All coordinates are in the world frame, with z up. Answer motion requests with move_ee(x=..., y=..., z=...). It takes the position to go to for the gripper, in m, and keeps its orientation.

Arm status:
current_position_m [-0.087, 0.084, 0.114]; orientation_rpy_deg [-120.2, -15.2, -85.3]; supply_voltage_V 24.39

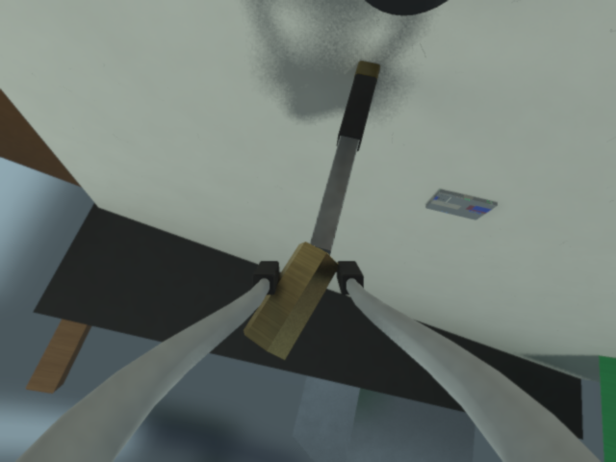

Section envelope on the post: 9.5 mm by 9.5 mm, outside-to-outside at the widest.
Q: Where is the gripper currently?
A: [-0.087, 0.084, 0.114]
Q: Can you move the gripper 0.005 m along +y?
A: move_ee(x=-0.087, y=0.089, z=0.114)
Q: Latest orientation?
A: [-120.2, -15.2, -85.3]
